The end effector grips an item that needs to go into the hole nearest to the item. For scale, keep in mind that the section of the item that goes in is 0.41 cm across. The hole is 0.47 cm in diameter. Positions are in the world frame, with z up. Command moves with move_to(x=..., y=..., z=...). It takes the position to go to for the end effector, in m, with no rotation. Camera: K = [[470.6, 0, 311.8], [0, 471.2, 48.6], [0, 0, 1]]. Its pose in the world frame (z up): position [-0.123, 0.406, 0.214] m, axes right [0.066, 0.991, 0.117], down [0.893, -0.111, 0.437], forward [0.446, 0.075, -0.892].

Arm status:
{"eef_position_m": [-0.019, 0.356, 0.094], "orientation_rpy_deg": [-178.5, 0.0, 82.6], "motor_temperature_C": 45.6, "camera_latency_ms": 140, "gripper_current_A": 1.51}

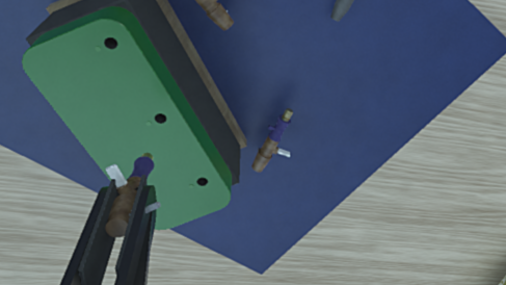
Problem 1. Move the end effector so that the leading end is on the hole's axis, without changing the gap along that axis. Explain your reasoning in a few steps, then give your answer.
Now at [-0.019, 0.356, 0.094]
Move by [-0.002, 0.001, 0.000]
x: -0.019 - 0.002 = -0.021
y: 0.356 + 0.001 = 0.357
z: 0.094 + 0.000 = 0.094
Answer: move_to(x=-0.021, y=0.357, z=0.094)
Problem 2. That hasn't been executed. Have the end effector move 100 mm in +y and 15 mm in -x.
move_to(x=-0.034, y=0.456, z=0.094)
